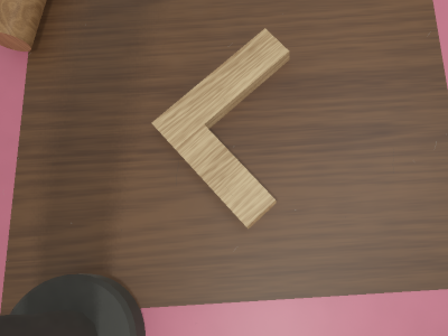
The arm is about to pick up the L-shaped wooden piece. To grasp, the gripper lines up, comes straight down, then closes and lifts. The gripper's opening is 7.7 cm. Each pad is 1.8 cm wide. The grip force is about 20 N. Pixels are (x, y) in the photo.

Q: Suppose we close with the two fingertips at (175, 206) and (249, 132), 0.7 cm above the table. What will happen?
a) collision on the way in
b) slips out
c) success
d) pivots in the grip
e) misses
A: c
